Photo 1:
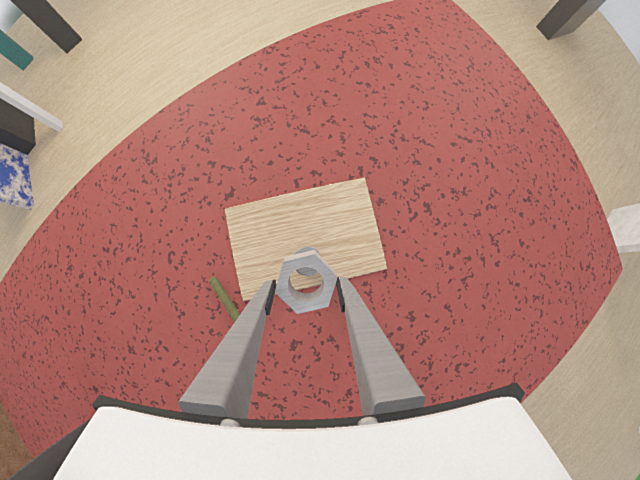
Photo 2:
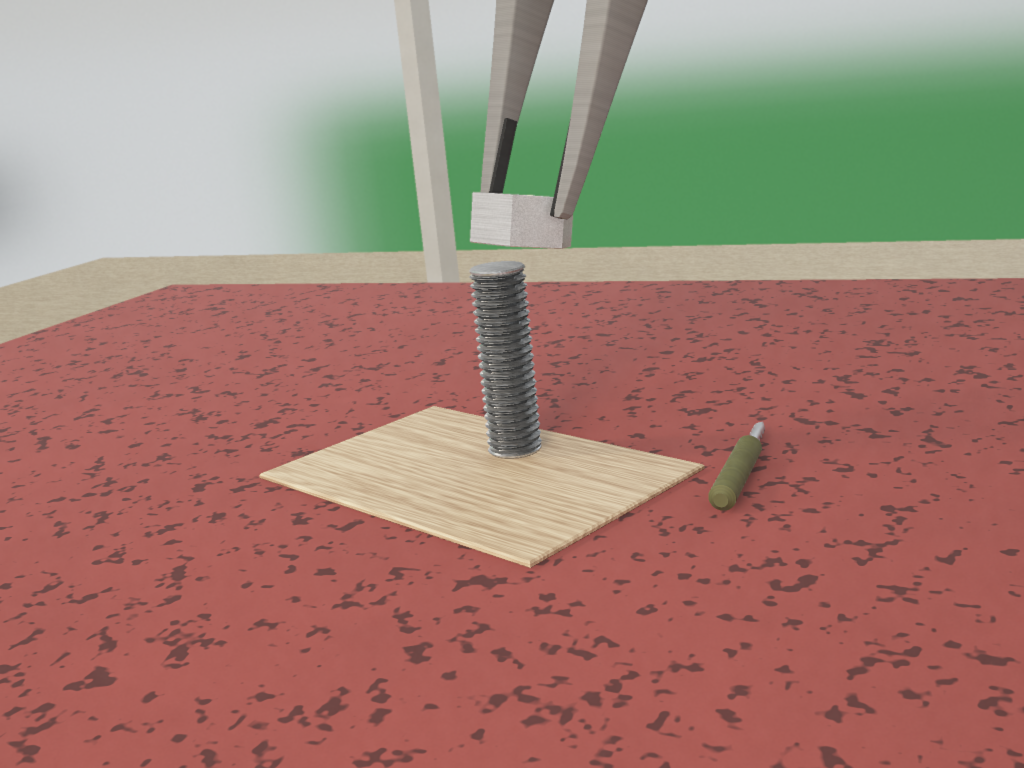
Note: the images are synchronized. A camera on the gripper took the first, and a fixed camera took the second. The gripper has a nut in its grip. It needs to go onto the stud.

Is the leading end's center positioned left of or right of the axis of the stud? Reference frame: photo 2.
right
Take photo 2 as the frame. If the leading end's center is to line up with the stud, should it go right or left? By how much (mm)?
left, 9.1 mm
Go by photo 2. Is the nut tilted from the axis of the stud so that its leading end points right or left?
left
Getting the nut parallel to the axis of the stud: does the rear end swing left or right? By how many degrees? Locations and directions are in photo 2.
left, 9°
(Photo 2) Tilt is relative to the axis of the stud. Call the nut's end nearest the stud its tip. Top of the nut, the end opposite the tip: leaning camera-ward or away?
Away
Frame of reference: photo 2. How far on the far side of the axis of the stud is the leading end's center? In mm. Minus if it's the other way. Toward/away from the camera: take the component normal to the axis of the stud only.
5.4
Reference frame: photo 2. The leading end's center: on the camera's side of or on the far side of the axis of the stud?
far side
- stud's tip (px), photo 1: [307, 260]
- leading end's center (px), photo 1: [306, 277]
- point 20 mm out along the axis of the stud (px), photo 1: [306, 260]
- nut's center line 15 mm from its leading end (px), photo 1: [305, 283]
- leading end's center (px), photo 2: [521, 244]
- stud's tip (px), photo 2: [496, 266]
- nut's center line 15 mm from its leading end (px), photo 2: [523, 201]
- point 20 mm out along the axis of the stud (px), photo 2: [491, 208]
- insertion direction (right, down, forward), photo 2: [0.09, 0.95, 0.29]
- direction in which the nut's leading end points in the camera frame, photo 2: [-0.06, 0.98, 0.17]
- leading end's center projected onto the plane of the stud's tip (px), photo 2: [522, 260]
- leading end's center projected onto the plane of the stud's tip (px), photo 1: [306, 277]
